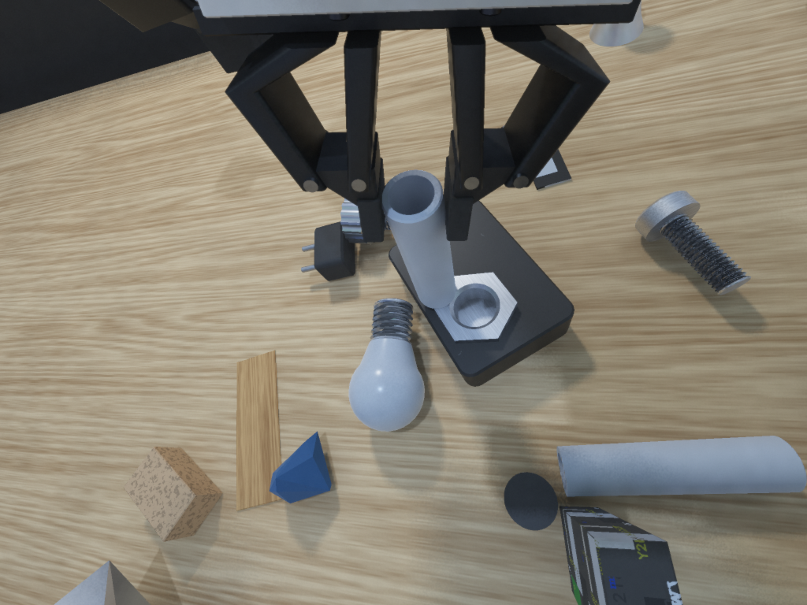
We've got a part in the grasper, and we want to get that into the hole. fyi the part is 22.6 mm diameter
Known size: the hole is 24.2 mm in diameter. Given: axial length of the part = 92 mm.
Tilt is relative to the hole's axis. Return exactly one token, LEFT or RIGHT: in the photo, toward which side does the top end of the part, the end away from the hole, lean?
RIGHT
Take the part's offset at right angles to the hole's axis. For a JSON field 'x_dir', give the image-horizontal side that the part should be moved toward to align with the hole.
right
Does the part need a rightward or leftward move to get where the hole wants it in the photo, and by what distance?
Rightward, 17.2 mm
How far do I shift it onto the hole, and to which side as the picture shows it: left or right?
17.2 mm to the right
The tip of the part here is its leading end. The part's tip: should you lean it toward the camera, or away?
toward
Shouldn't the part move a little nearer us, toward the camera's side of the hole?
Yes
